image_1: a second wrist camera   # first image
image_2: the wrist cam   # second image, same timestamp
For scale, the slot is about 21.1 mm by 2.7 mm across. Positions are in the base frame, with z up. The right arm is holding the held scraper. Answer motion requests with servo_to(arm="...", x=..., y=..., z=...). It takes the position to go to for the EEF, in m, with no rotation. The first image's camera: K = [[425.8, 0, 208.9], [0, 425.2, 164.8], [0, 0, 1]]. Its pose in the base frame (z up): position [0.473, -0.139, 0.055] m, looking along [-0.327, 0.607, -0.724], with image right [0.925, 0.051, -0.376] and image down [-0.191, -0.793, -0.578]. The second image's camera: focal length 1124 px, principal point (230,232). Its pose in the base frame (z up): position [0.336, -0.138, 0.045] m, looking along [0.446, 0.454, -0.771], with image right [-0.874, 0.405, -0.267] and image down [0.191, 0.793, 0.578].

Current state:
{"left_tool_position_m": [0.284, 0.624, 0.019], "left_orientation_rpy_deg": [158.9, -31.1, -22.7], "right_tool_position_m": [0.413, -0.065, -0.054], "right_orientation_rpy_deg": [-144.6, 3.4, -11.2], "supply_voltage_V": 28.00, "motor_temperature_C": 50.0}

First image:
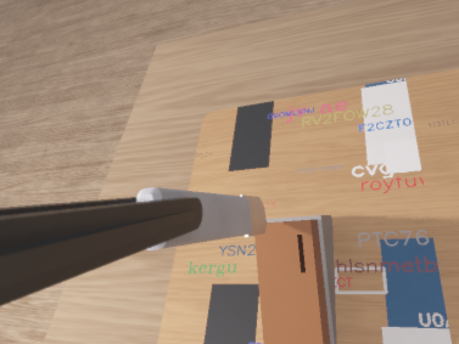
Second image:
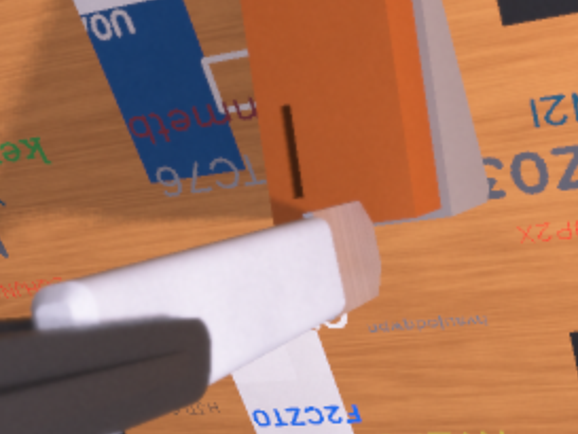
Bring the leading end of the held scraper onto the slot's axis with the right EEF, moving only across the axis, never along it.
servo_to(arm="right", x=0.429, y=-0.086, z=-0.065)
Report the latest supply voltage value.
28.00 V
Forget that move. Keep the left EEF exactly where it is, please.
servo_to(arm="left", x=0.284, y=0.624, z=0.019)
